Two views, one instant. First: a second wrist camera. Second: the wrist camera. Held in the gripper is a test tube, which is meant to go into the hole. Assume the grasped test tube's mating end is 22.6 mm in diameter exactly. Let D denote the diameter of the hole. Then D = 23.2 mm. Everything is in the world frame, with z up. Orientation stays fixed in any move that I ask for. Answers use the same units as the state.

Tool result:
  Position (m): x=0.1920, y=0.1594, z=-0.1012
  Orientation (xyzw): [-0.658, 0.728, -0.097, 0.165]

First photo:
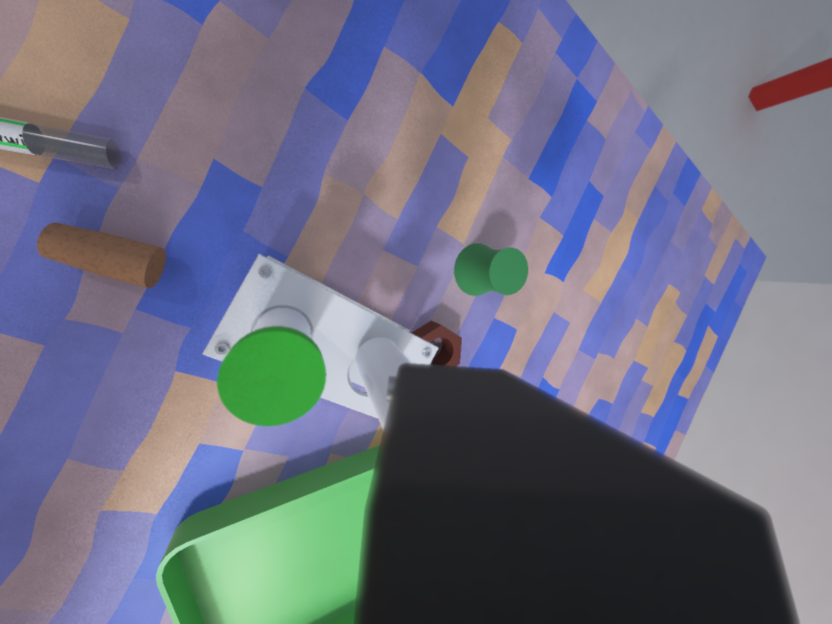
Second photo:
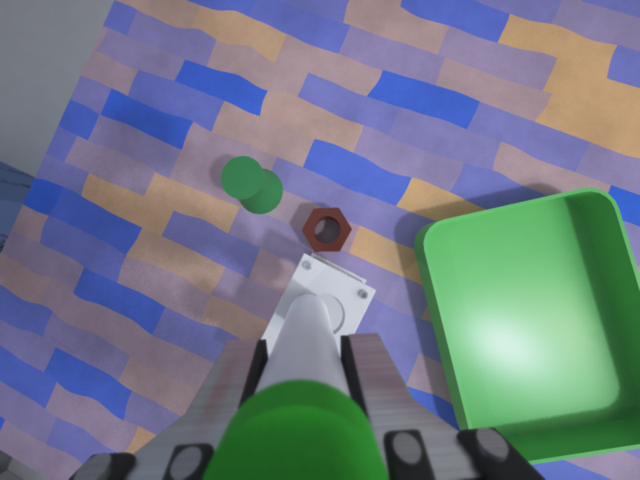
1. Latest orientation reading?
[-0.658, 0.728, -0.097, 0.165]
